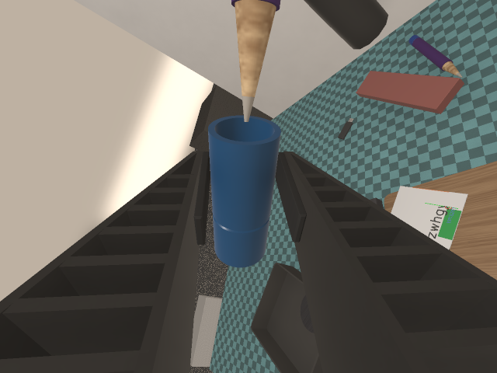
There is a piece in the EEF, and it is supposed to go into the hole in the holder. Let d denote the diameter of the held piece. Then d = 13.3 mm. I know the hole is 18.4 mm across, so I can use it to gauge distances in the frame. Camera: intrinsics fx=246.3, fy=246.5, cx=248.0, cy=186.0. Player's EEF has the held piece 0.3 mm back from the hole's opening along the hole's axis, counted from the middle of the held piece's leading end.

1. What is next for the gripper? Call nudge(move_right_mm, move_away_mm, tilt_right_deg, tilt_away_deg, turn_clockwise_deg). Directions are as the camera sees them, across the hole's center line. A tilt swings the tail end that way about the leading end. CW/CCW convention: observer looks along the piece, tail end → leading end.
nudge(-0.4, -4.8, -2, -13, 0)
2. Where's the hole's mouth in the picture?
(244, 128)
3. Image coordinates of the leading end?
(246, 121)
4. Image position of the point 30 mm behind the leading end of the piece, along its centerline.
(255, 10)
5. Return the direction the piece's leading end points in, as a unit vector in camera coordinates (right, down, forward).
[-0.08, 0.92, 0.39]
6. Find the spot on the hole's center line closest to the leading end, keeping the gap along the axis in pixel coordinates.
(244, 127)
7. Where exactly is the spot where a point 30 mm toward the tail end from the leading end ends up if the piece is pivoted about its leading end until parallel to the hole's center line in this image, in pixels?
(251, 6)
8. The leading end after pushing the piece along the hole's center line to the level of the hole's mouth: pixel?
(246, 122)
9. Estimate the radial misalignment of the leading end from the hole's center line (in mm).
4.8 mm
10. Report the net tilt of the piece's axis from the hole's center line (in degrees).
13°
